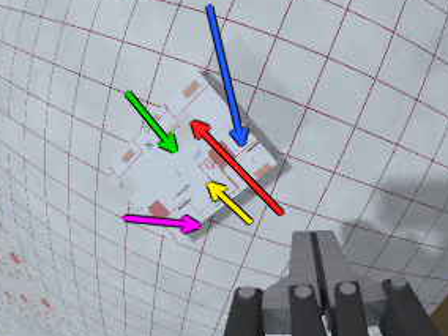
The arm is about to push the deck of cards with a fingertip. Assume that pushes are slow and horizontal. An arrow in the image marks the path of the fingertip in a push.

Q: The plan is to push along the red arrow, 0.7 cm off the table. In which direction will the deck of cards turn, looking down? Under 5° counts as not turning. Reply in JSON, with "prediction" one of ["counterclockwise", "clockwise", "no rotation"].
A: {"prediction": "counterclockwise"}
